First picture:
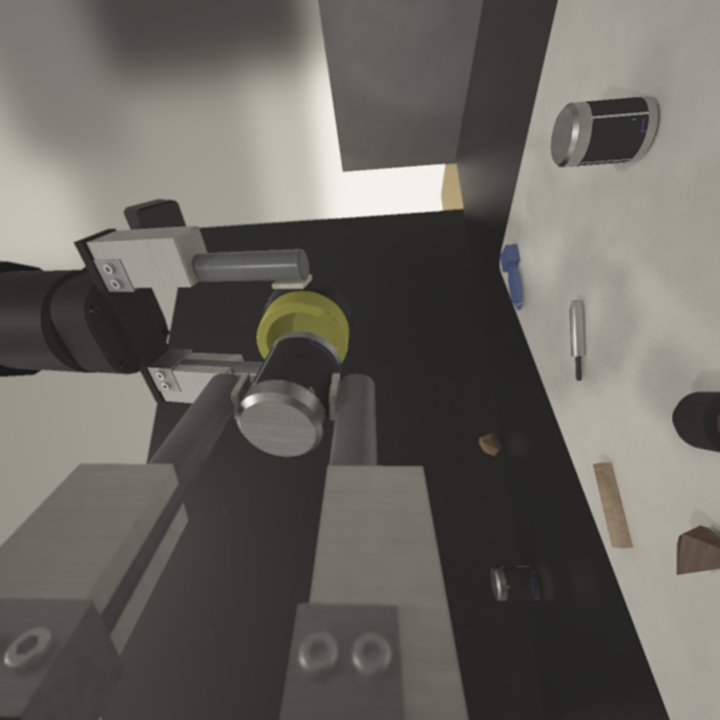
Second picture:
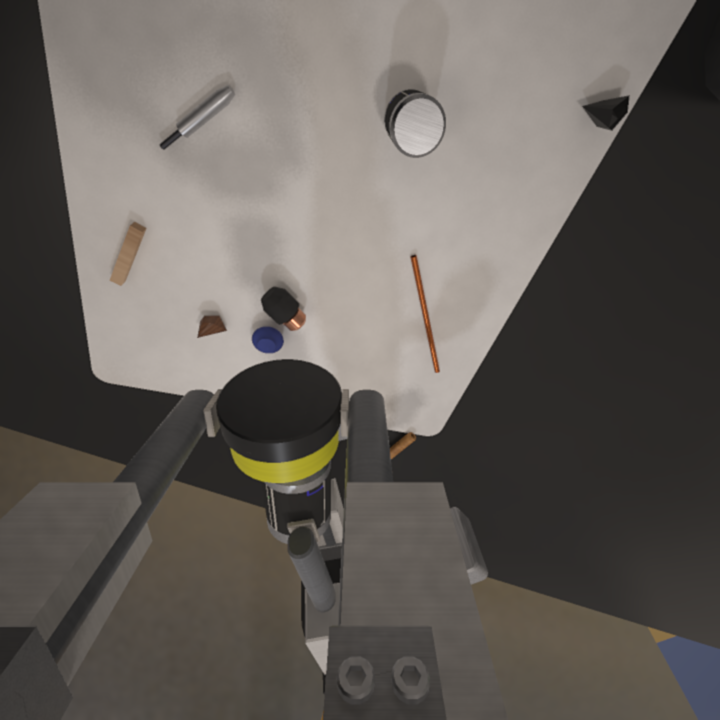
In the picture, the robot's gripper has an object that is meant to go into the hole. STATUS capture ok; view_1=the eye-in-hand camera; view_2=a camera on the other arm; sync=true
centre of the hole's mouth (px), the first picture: [302, 344]
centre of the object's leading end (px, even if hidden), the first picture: [306, 359]
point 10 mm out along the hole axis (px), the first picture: [298, 356]
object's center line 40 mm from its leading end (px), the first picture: [279, 424]
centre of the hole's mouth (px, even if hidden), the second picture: [286, 439]
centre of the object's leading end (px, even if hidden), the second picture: [295, 455]
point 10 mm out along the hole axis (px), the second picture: [288, 455]
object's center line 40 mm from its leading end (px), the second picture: [299, 515]
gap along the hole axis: 15.7 mm
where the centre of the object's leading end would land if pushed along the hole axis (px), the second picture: [292, 430]
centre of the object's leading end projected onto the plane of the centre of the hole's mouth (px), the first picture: [311, 340]

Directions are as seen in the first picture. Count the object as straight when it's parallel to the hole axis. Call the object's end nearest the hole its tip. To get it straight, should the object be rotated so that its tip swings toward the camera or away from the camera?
Away from the camera

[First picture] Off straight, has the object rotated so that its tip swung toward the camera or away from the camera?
Toward the camera

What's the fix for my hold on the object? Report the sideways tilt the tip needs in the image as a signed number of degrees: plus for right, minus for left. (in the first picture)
-5°

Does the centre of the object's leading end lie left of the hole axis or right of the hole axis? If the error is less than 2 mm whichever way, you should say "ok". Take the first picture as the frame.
right

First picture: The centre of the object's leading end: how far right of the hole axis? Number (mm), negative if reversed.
+3.7

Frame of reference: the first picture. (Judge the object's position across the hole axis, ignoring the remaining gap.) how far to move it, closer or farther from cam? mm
farther, 3.6 mm

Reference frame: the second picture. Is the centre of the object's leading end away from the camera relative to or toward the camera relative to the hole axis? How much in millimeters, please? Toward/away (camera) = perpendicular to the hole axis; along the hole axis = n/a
away, 4.3 mm

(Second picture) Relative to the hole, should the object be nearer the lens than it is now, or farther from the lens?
Nearer
